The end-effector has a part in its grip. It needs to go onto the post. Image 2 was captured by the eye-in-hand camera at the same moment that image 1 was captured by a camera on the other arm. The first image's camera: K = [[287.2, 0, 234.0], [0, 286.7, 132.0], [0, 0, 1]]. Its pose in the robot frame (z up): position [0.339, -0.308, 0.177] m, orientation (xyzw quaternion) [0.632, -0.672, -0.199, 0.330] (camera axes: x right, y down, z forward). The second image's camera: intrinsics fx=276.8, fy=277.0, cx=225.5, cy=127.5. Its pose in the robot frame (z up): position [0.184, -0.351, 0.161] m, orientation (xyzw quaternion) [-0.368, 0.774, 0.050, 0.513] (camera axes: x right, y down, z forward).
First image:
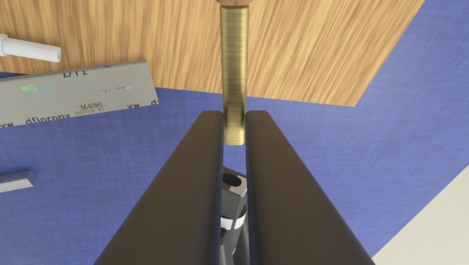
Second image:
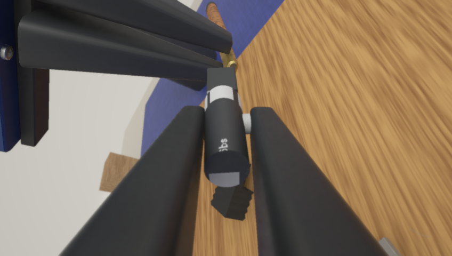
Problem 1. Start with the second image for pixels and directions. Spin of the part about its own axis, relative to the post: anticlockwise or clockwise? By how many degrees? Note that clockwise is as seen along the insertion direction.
23 deg anticlockwise
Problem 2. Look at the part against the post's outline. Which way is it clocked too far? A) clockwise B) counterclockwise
B
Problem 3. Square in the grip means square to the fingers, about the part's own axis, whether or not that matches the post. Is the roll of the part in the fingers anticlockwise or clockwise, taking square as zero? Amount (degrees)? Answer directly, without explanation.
2 deg anticlockwise
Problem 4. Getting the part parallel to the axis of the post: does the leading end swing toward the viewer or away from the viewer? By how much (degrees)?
6 deg away
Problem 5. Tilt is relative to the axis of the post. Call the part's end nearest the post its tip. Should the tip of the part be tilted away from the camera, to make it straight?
Yes
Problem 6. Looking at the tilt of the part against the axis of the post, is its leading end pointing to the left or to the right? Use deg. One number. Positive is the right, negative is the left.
7
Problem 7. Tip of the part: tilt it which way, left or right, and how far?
7° to the left
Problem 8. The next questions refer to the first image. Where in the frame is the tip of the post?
(234, 142)
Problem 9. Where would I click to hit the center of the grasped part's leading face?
(231, 179)
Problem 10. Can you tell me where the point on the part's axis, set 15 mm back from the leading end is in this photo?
(224, 209)
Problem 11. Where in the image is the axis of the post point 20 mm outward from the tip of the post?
(234, 185)
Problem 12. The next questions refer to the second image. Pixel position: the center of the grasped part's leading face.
(221, 81)
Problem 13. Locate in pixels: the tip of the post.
(232, 69)
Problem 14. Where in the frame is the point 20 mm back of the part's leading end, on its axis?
(224, 122)
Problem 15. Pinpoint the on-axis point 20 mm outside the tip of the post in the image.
(241, 96)
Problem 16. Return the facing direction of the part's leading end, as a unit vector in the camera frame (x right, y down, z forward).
[-0.05, -0.70, 0.71]
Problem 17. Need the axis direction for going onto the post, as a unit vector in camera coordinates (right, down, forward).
[-0.13, -0.59, 0.80]
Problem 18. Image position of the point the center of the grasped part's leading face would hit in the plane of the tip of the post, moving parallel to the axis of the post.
(218, 68)
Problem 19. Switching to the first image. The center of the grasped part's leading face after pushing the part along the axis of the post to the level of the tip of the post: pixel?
(230, 154)
